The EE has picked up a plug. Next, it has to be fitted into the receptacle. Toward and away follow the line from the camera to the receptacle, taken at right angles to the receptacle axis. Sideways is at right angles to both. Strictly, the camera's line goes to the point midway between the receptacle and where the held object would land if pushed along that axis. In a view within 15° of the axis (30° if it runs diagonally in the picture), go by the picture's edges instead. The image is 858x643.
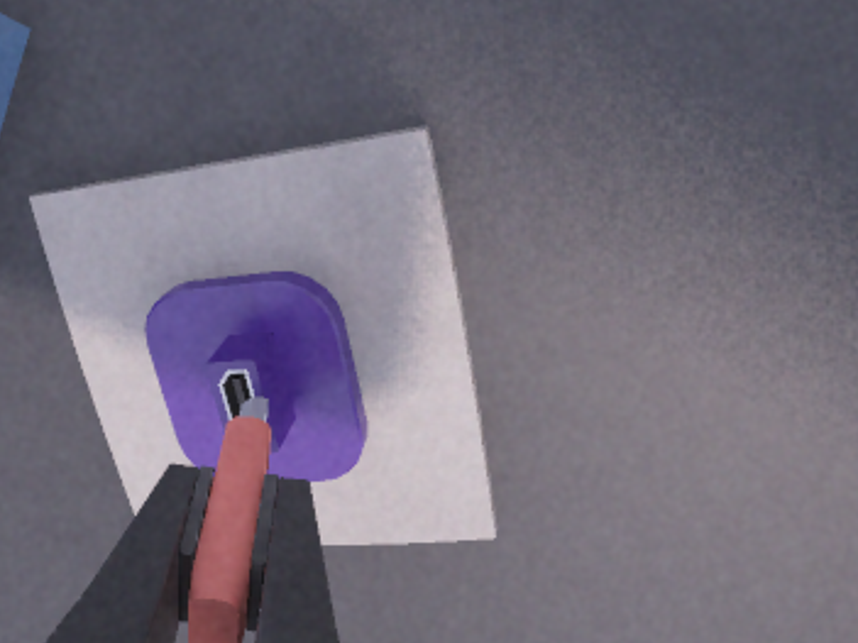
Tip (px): (253, 427)
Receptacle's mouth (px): (242, 408)
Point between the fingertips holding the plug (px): (237, 506)
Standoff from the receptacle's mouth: 2.4 mm
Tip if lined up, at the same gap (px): (237, 415)
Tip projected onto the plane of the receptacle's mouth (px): (257, 420)

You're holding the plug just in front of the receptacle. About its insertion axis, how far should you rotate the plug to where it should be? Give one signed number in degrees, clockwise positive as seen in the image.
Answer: -18.8°

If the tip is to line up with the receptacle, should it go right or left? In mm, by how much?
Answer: 3.4 mm left

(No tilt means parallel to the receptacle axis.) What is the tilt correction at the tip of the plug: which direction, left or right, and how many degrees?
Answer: Right, 12.8°

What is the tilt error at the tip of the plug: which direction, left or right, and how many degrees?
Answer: Left, 12.8°
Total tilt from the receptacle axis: 12.8 degrees
